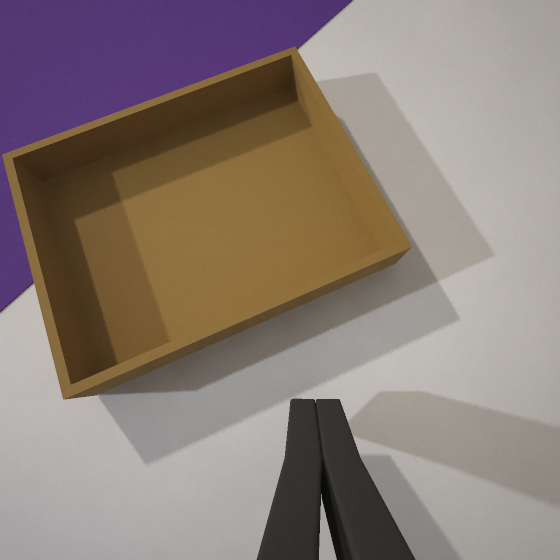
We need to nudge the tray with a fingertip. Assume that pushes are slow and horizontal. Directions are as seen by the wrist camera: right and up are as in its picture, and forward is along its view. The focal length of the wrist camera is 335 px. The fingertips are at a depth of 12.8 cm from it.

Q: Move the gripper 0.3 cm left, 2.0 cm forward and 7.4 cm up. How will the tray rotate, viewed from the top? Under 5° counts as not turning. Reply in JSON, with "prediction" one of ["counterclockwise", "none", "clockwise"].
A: {"prediction": "counterclockwise"}

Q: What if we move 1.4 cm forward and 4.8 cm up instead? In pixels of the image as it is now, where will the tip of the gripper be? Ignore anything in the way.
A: [311, 290]
